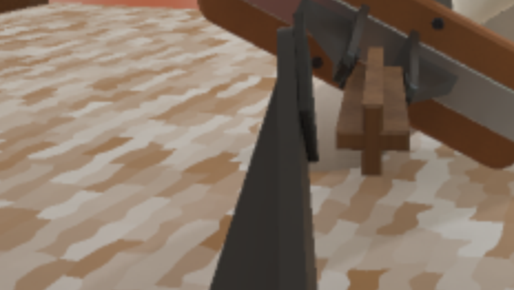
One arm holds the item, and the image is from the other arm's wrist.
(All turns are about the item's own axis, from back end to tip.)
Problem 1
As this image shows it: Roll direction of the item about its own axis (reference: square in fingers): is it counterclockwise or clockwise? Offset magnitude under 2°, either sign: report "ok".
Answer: Counterclockwise

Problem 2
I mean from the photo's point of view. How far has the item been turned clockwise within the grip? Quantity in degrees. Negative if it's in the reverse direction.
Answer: -27

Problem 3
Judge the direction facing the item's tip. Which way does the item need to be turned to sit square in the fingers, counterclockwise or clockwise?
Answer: Clockwise

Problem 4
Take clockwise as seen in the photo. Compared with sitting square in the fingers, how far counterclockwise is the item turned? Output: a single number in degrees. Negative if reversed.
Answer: 27
